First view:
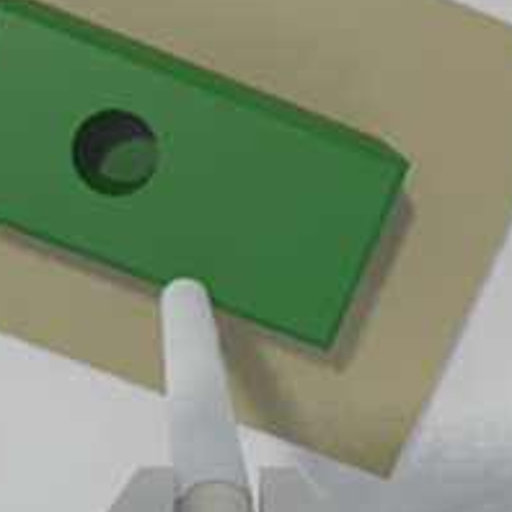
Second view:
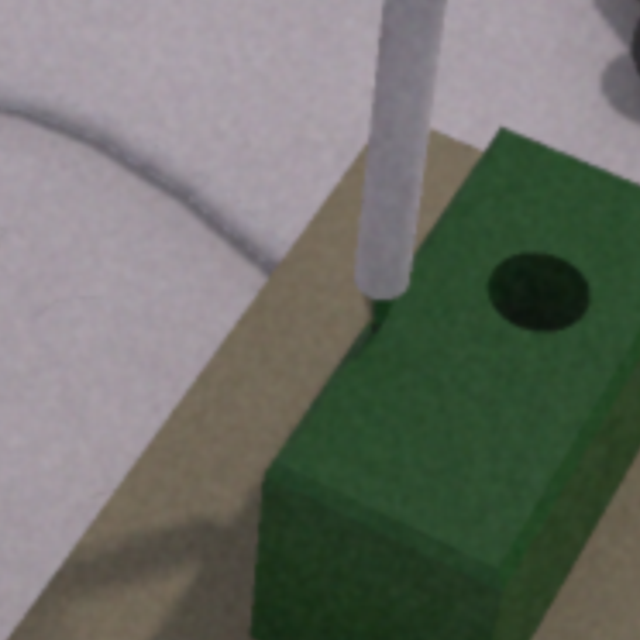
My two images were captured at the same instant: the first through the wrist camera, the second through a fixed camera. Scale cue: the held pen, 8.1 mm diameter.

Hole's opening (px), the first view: [114, 152]
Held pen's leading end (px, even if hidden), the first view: [182, 283]
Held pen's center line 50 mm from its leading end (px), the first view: [192, 357]
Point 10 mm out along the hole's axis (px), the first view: [110, 159]
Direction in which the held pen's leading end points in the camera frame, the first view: [-0.06, -0.21, 0.98]
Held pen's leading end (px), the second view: [375, 331]
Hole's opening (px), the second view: [538, 291]
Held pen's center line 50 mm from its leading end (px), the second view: [400, 125]
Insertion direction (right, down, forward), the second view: [0.01, 0.66, 0.75]
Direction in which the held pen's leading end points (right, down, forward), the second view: [0.03, 0.62, 0.79]
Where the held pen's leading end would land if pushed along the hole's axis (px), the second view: [375, 332]
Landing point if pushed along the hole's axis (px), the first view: [182, 283]
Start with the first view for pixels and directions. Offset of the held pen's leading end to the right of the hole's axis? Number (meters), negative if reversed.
0.0121
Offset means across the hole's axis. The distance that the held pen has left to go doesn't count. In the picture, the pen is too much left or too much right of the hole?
Too much right
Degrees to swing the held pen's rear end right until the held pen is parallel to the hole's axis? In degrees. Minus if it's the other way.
-3
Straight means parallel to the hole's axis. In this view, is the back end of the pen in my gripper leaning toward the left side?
No
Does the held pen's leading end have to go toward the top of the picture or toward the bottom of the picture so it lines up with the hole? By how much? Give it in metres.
Up, 0.0242 m
